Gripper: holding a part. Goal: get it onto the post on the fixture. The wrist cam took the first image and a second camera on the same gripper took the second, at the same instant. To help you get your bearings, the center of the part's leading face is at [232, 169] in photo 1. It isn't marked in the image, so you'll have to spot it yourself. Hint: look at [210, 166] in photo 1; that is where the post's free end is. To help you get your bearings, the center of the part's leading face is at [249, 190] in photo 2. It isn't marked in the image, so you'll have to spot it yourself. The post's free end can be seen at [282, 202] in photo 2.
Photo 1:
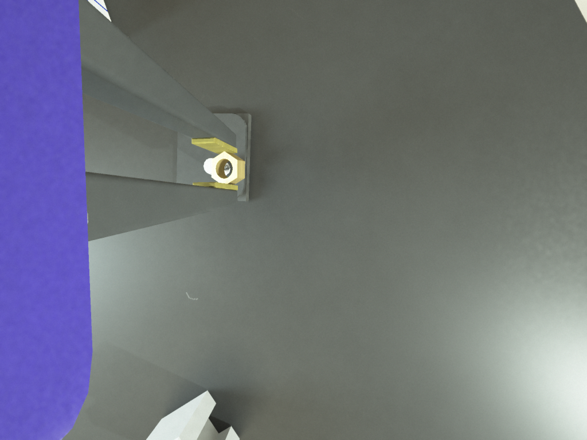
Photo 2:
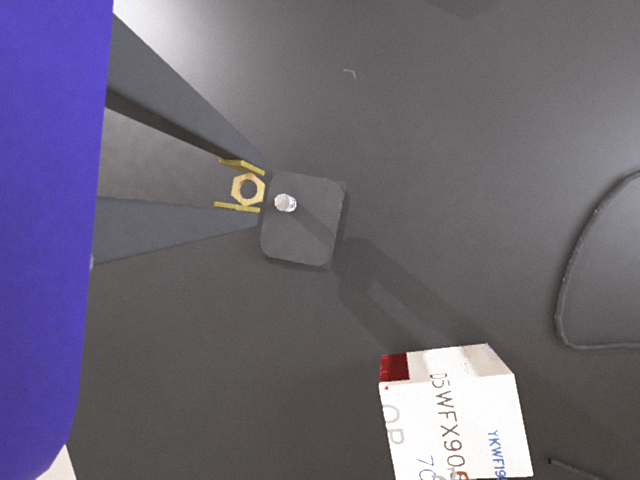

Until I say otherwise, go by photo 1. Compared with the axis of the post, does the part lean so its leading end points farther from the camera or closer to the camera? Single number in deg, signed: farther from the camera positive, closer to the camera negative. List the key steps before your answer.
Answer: Leading end at [232, 169]
10 mm back along its center line: [219, 168]
If it were straight, that would be at [223, 167]
The difference has a component of 3.6 px farther from the camera
At about 2.24 px/mm, that's 3.6 / 2.24 = 1.6 mm
Its rear end leans asin(1.6 / 10) = 9° that way, so its leading end points closer to the camera
=> -9
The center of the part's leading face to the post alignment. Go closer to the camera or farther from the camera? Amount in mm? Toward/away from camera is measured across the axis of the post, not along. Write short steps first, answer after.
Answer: Photo 1: leading end at [232, 169], post at [210, 166]
Photo 2: leading end at [249, 190], post at [282, 202]
Let g be the gap along the axis, d the offset away from photo 1's camera, and s the offset downward in photo 1
s ≈ -0.6 mm
In photo 1 it looks -9.5 mm out along the axis: 0.43 g + 0.9 d = -9.5
In photo 2 it looks 15.6 mm out along the axis: 0.21 g - 0.97 d - 0.07 s = 15.6
Solving: g = 7.9 mm, d = -14.3 mm
=> Farther, 14.3 mm
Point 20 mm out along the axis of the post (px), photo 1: [189, 161]
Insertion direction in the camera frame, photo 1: [0.20, -0.05, 0.98]
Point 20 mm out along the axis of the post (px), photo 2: [272, 199]
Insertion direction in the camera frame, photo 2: [0.10, -0.05, 0.99]
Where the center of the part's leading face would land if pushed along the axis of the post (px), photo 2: [254, 192]
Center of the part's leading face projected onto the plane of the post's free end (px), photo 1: [238, 171]
